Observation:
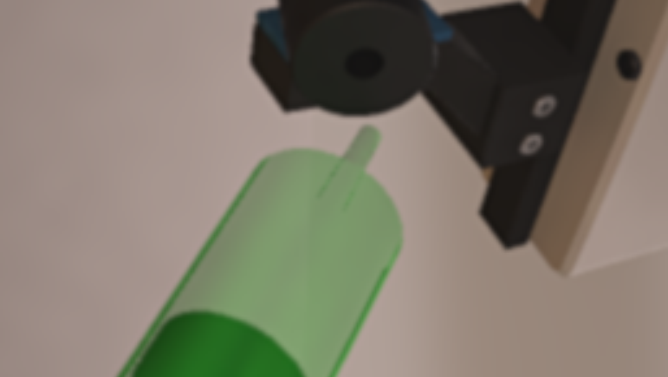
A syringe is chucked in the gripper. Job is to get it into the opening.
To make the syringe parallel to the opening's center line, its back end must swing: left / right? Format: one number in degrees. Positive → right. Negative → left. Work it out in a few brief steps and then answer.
Tip at (370, 133)
30 mm back along its center line: (281, 288)
If it were straight, that would be at (408, 316)
The difference has a component of 118.4 px left
At about 8.94 px/mm, that's 118.4 / 8.94 = 13.2 mm
Its back end leans asin(13.2 / 30) = 26° that way, so its tip points right
=> 26
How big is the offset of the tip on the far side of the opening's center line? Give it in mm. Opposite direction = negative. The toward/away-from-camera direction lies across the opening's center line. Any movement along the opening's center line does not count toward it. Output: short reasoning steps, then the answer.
Tip at (370, 133), opening at (364, 63)
Gap along the axis ≈ 0.8 mm
Pushed straight in, it lands at (369, 129)
Its miss has a component of 65.5 px away from the camera
Scale that way ≈ 5.98 px/mm
Offset = 65.5 / 5.98 = 11.0 mm
=> 11.0
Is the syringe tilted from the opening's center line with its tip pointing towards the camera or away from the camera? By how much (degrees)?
10 degrees away
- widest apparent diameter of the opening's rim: 40 px
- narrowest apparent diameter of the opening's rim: 31 px
